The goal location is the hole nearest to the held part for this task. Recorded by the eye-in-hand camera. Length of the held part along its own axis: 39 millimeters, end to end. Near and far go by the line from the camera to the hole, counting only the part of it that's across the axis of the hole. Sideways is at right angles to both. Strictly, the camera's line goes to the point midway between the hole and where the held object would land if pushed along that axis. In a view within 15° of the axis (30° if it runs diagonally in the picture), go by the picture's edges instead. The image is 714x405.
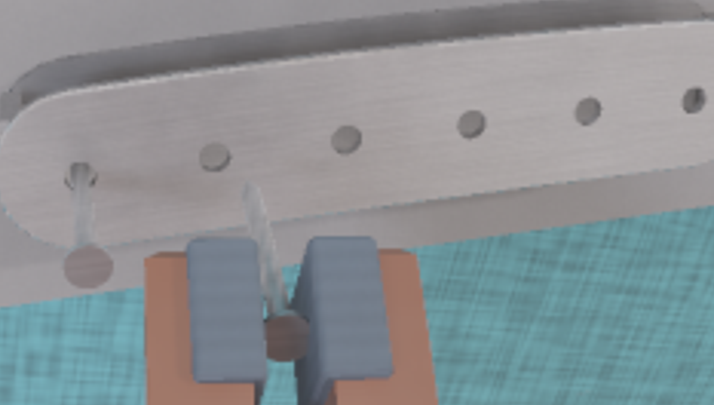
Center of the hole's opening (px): [214, 157]
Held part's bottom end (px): [247, 180]
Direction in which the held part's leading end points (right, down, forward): [0.01, -0.53, 0.85]
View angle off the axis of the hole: 26 deg
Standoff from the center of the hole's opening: 7.9 mm
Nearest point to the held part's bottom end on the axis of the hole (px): [223, 181]
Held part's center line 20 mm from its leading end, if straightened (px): [275, 252]
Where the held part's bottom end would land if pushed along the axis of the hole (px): [237, 156]
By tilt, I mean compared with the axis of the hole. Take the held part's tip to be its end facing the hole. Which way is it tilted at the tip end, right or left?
right
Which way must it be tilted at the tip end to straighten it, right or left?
left
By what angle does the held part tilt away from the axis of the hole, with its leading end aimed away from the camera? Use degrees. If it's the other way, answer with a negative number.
1
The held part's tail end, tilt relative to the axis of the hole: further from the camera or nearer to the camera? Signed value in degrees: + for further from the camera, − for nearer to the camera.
-1
